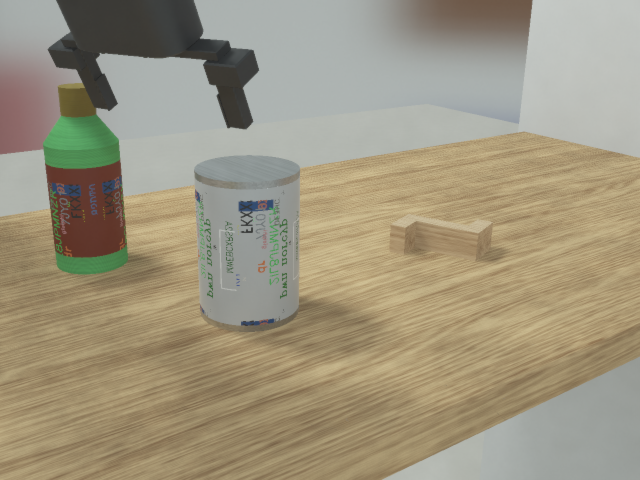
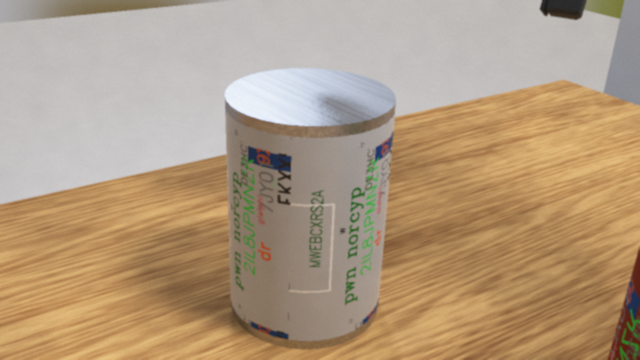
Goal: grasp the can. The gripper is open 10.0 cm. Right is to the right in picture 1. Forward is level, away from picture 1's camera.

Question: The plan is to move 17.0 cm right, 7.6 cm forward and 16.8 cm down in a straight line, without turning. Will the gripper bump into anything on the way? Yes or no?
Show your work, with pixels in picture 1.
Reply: Path of the gripper's tip: (169, 115) to (401, 302)
Height above the table: 15.0 cm to -1.8 cm
After 10.3 cm, a finger hits the can at (211, 171).
Answer: Yes
